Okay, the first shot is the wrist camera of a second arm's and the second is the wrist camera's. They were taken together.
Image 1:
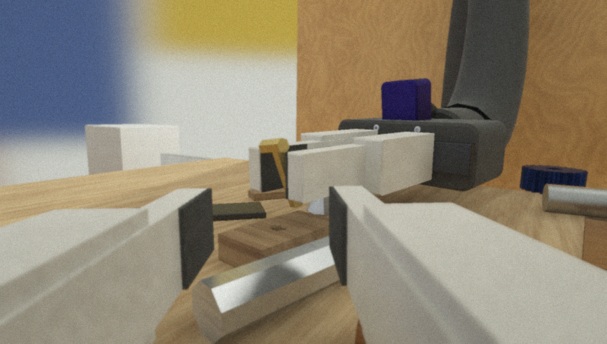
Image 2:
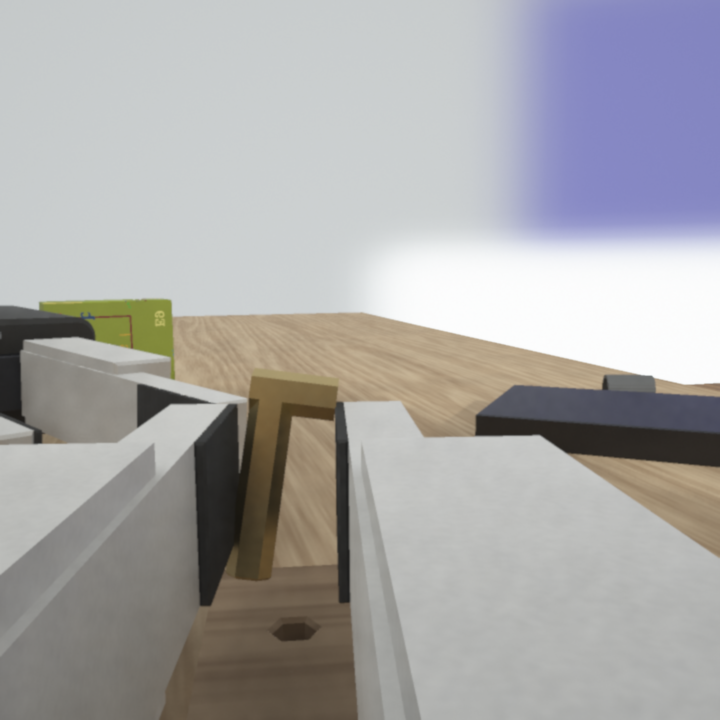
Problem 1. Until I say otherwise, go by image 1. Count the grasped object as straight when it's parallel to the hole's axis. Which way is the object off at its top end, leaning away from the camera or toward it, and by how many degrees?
Toward the camera, 6°

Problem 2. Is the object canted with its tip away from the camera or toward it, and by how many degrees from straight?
Tip away from the camera, 6°

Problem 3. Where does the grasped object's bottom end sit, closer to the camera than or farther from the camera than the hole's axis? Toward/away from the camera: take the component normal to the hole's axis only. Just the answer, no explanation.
Closer

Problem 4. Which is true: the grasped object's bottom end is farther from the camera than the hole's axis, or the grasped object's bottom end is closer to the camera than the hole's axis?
Closer

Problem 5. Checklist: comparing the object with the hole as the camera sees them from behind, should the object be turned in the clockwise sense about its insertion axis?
No
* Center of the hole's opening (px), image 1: (278, 227)
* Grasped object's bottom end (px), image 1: (297, 205)
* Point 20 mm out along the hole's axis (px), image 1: (279, 191)
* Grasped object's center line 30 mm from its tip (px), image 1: (280, 152)
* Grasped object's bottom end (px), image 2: (248, 577)
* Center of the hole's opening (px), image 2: (294, 628)
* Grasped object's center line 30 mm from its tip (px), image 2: (271, 409)
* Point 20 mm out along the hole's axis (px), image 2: (292, 526)
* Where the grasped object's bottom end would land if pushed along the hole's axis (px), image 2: (250, 646)
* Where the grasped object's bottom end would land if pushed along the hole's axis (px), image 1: (297, 228)
